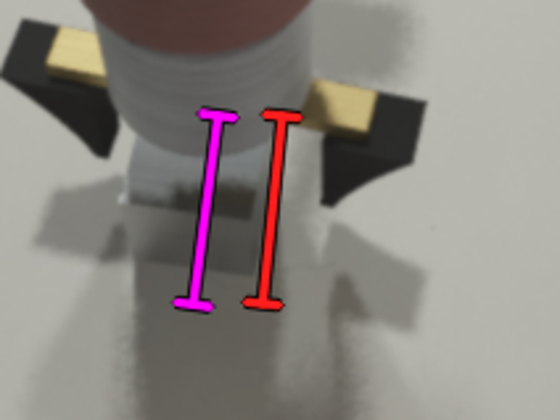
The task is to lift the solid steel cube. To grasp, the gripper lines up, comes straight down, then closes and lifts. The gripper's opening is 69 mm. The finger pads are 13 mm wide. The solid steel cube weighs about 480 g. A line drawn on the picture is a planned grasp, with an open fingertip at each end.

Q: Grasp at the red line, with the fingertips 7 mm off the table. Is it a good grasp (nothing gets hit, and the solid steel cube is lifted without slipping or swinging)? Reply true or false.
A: true
